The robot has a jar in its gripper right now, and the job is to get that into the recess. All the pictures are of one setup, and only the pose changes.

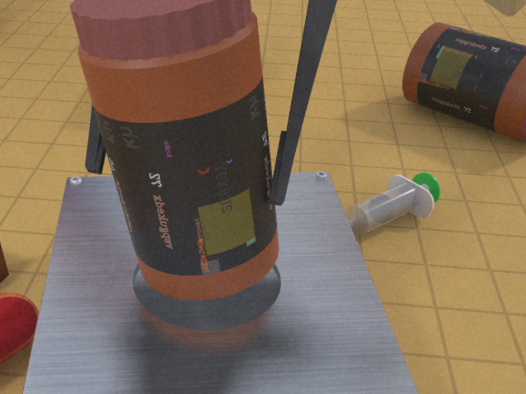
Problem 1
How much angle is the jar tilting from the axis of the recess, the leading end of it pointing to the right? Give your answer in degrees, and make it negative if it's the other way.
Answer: 9

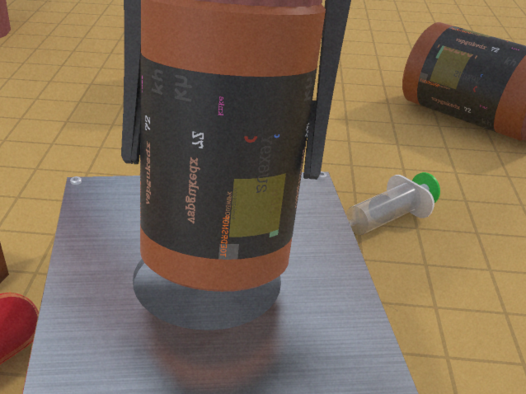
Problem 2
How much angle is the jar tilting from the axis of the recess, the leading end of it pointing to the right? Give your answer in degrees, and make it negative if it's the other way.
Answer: -3

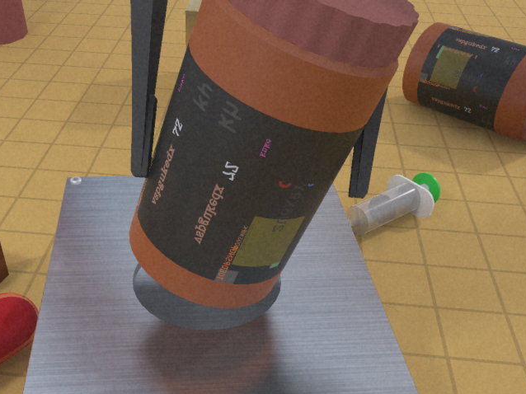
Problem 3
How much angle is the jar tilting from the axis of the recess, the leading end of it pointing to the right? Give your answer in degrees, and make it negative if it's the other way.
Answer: -18

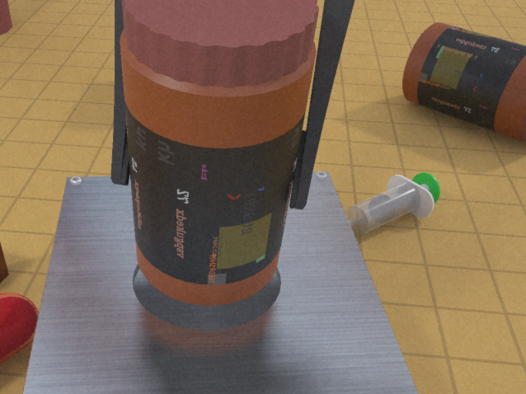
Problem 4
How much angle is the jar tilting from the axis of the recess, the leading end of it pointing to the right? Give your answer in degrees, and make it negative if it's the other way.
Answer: -2

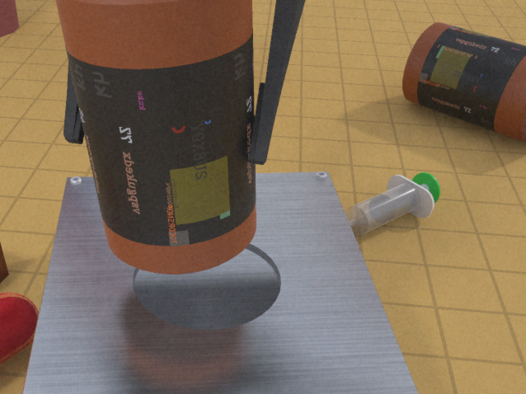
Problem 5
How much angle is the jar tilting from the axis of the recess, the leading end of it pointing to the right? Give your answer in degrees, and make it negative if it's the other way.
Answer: 4

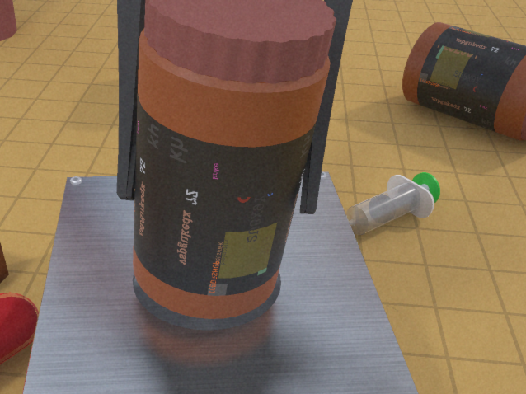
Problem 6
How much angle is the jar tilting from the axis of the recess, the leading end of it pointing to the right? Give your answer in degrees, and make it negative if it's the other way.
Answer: -6

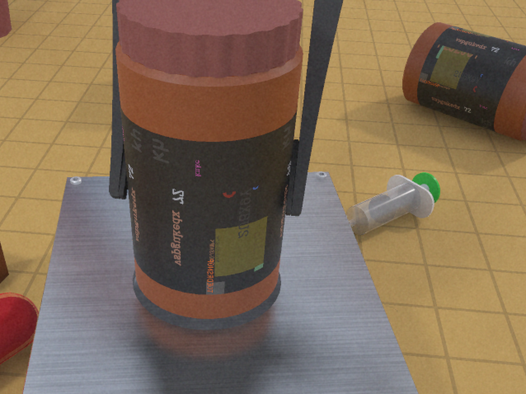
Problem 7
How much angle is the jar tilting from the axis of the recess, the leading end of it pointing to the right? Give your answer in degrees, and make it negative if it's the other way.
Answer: 0

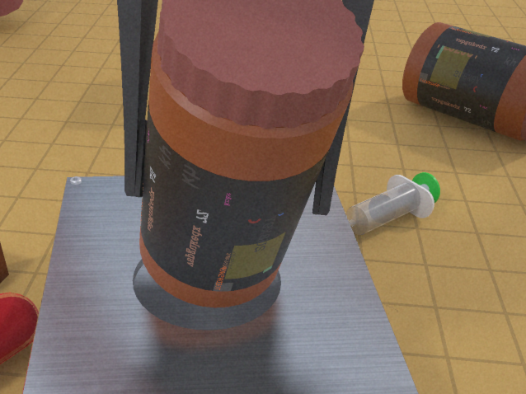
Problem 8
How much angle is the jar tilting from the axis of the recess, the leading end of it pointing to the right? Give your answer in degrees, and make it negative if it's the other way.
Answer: -7
